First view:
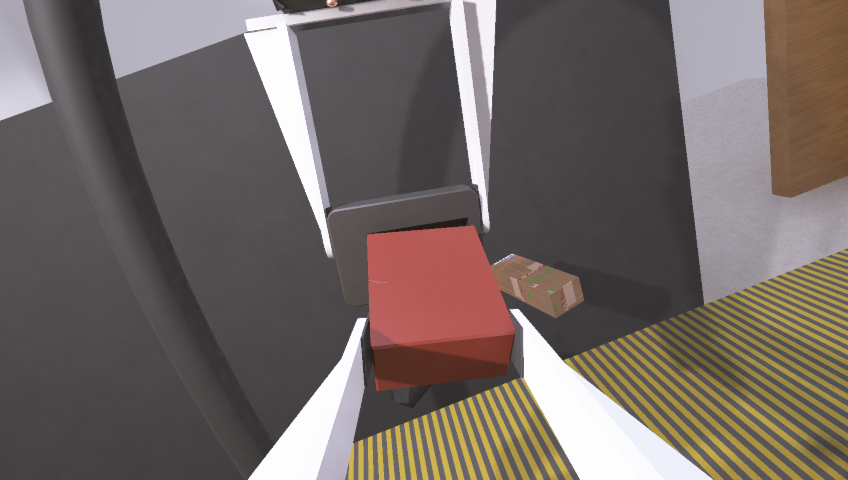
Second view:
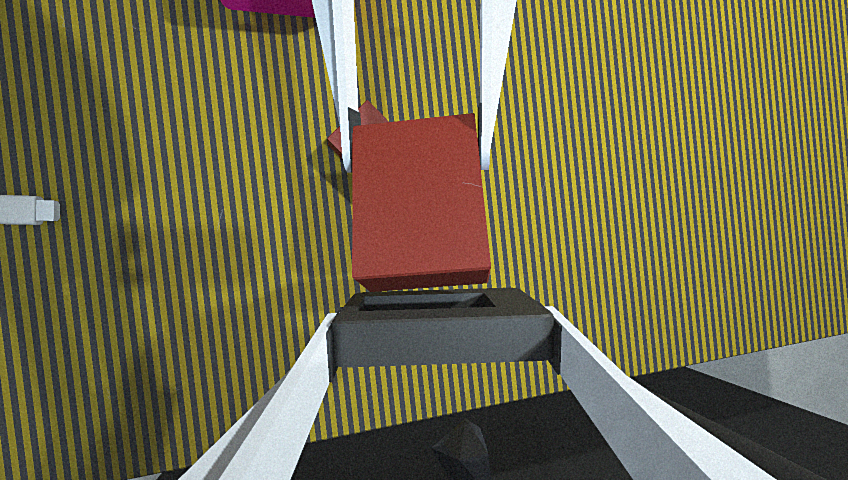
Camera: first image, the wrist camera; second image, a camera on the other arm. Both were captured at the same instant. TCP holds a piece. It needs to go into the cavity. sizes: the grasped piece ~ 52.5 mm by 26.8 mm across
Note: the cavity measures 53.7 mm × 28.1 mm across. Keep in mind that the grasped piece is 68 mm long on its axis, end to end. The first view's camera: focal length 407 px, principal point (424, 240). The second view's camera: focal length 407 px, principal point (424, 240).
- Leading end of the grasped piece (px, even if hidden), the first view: (421, 250)
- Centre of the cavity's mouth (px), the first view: (421, 250)
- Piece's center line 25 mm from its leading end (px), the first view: (428, 284)
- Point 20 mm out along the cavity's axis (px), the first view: (423, 263)
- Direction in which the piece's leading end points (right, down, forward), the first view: [-0.13, -0.60, 0.79]
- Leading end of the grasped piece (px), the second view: (424, 281)
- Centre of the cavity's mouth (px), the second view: (424, 301)
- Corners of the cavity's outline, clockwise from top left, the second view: (364, 296), (484, 292), (496, 306), (354, 311)
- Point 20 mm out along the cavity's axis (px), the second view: (423, 253)
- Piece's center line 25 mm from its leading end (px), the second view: (421, 223)
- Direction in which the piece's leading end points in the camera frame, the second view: [0.05, 0.95, -0.32]
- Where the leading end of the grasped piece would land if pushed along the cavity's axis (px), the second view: (425, 302)
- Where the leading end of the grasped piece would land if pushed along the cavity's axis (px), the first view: (420, 245)
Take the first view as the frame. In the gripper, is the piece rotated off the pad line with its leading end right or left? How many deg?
4.4 deg left
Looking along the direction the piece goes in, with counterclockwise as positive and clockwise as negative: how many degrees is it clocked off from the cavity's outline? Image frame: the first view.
-6.2°
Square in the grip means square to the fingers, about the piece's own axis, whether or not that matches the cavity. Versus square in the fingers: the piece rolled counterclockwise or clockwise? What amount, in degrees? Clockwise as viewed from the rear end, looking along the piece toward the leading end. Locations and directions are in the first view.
1.1 deg clockwise
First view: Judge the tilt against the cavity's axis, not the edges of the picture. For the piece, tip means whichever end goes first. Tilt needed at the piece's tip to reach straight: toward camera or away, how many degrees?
Away, 21.9°
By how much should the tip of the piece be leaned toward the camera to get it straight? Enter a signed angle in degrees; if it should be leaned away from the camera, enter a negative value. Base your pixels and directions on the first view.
-21.9°
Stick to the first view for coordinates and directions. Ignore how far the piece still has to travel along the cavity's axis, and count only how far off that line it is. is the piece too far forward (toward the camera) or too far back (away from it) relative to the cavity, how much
too far forward, 3.1 mm
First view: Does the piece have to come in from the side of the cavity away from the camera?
No
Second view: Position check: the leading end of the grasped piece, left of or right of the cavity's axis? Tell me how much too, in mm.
0.1 mm right
